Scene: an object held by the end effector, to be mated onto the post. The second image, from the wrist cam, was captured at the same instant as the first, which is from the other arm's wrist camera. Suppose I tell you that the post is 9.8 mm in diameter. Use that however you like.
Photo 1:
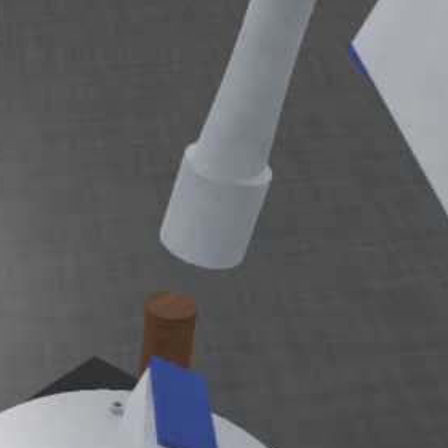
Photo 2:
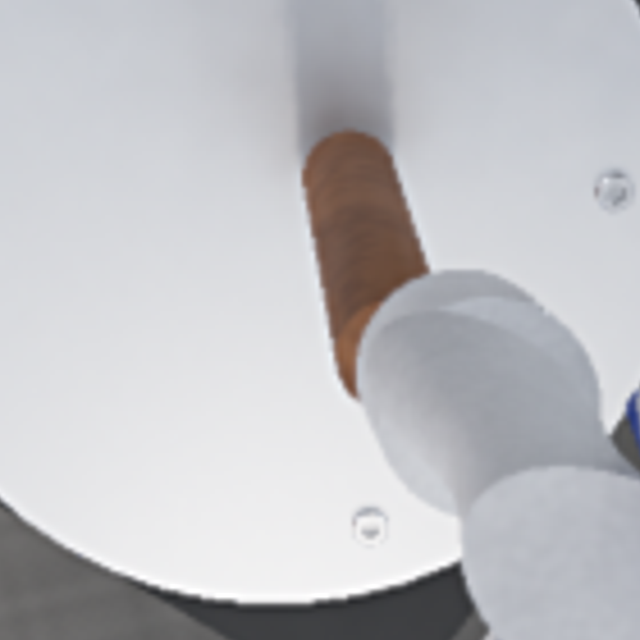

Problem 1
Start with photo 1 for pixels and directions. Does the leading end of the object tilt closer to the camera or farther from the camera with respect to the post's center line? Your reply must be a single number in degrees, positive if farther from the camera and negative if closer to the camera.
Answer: 0
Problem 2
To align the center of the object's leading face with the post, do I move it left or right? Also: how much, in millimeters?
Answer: 4.0 mm left
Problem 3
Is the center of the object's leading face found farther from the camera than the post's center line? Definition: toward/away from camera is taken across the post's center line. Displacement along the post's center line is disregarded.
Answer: No
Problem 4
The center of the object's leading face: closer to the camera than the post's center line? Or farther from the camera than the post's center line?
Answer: Closer
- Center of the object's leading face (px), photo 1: (201, 246)
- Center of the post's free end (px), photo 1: (171, 304)
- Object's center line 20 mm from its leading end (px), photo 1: (234, 147)
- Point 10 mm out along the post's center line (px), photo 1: (176, 259)
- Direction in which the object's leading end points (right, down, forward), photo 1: [-0.22, 0.84, 0.49]
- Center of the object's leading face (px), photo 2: (458, 371)
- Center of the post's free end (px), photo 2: (395, 357)
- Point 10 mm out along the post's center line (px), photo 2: (405, 398)
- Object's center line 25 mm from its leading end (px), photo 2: (504, 432)
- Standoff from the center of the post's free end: 15.1 mm
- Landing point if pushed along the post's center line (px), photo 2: (438, 310)
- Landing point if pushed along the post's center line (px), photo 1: (191, 316)
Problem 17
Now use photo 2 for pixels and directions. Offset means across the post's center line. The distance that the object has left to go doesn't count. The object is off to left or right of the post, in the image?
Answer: Right
